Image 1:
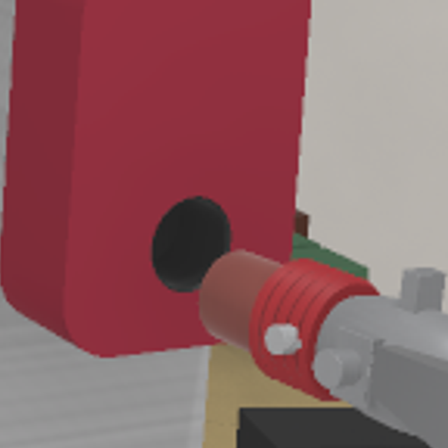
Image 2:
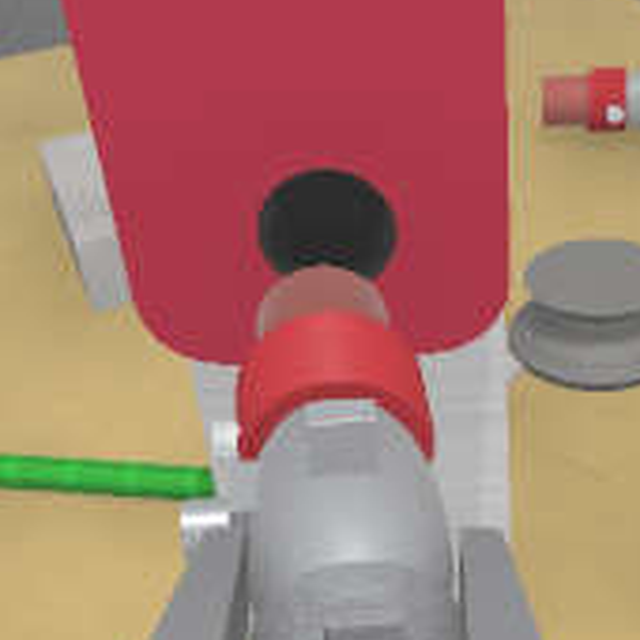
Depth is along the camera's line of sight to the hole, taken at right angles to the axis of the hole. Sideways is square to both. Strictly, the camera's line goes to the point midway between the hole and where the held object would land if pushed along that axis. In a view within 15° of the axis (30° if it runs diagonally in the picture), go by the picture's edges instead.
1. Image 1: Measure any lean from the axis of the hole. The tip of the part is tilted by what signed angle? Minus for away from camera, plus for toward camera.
+6°
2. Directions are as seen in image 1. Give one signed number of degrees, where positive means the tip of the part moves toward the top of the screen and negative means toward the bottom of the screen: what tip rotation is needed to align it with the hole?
3
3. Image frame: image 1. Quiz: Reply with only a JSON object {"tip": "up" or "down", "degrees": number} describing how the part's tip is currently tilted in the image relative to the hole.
{"tip": "down", "degrees": 3}
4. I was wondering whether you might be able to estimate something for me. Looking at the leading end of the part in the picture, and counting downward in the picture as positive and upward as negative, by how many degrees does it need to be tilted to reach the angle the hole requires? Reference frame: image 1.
-3°
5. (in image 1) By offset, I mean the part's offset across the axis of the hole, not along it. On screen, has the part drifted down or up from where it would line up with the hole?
Down
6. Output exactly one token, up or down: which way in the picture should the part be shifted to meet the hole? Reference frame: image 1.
up
